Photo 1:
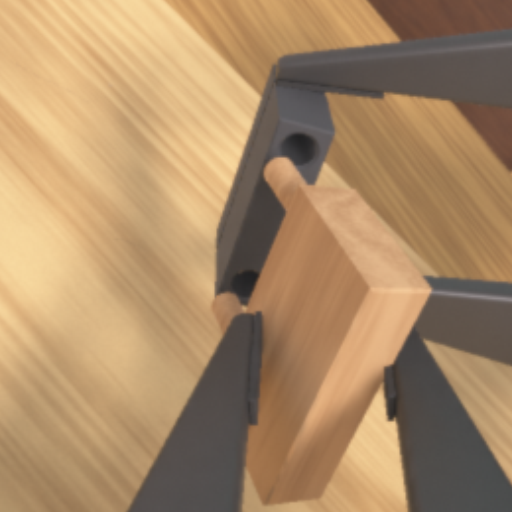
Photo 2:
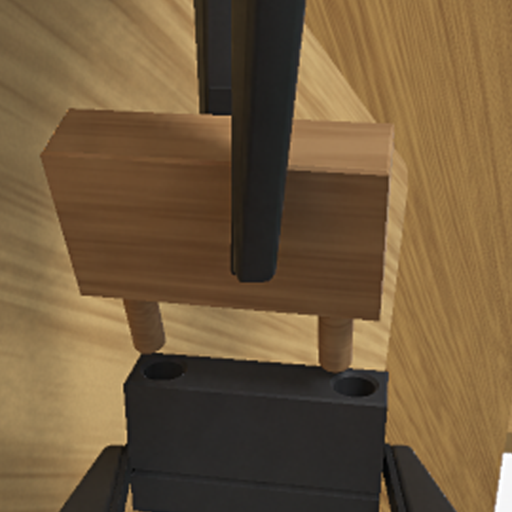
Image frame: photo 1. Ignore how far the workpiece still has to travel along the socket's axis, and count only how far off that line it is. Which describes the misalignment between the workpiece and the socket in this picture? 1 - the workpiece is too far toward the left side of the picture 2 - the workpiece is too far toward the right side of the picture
1
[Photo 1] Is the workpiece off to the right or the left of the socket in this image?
The left
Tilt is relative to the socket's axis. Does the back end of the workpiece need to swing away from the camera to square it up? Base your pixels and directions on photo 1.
No
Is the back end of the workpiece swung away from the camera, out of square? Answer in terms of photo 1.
Yes
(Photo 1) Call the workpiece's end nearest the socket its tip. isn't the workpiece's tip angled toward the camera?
yes
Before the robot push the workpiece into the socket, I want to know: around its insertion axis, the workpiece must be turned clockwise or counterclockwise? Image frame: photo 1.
Counterclockwise
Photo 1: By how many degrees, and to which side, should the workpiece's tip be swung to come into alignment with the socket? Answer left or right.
18.4 degrees, right
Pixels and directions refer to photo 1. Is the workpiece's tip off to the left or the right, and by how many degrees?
The left, 18.4°
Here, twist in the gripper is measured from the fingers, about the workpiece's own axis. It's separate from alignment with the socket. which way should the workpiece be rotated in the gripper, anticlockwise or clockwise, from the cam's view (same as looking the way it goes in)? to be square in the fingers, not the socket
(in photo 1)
anticlockwise
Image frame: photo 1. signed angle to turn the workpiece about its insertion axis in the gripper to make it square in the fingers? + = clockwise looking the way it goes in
-24.1°
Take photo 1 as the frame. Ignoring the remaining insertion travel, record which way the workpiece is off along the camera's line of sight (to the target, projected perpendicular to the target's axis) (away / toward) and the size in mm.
Away, 1.8 mm
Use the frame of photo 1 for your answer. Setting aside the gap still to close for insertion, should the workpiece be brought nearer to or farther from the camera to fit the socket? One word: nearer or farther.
nearer
